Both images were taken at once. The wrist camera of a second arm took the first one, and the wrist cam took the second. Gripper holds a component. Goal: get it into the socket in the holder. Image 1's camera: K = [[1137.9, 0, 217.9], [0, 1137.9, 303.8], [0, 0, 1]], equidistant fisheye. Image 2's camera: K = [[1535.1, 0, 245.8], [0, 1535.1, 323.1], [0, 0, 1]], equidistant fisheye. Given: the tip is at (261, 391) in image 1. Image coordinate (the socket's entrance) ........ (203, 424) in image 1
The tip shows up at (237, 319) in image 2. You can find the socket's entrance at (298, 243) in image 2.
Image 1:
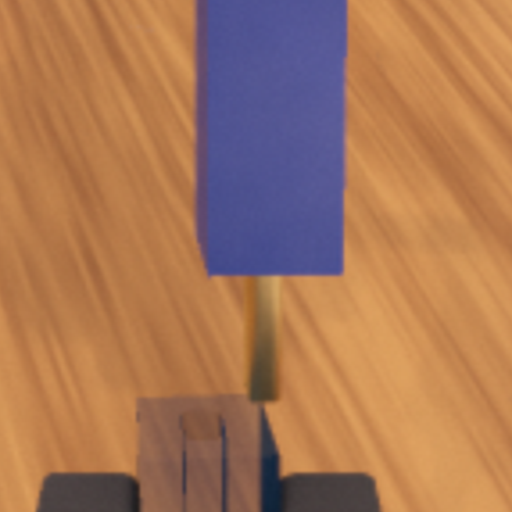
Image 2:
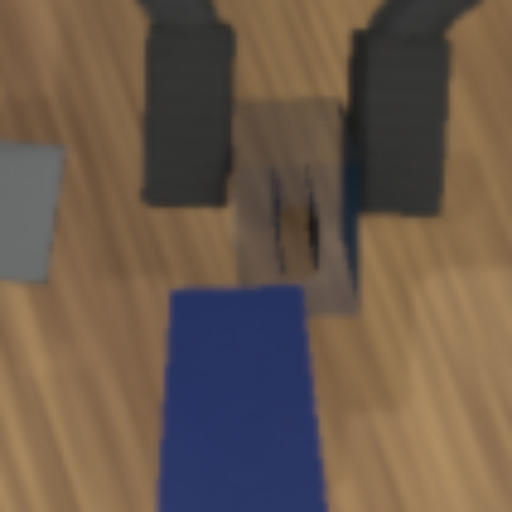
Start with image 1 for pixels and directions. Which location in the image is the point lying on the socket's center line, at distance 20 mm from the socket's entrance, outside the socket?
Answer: (199, 218)

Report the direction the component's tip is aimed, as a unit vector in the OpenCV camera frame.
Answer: [0.00, 0.97, 0.23]

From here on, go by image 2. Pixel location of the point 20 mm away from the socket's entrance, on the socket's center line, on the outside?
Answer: (312, 325)

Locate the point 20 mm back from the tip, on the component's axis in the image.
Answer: (240, 414)

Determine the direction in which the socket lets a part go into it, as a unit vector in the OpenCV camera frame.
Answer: [-0.03, -0.42, 0.90]

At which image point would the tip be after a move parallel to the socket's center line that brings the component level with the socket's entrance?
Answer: (237, 318)

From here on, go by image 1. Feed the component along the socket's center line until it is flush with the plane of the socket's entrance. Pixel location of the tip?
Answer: (261, 393)

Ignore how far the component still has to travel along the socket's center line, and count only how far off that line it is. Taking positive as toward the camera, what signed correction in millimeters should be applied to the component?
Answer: +9 mm

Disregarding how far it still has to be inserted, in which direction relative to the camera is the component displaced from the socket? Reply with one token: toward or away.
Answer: away

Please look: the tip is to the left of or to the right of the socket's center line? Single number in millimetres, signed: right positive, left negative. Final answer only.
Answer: 6

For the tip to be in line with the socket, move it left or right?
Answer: left

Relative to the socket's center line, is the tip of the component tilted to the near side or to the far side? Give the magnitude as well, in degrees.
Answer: near side, 1.5 deg

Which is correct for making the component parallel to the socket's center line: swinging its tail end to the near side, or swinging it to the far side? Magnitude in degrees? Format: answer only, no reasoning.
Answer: near side, 1.5 deg

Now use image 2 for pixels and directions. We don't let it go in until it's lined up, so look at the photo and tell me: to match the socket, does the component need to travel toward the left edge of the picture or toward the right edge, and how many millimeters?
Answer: Toward the right edge, 7 mm

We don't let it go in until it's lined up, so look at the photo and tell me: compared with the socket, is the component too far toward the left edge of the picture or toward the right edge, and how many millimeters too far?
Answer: Toward the left edge, 7 mm
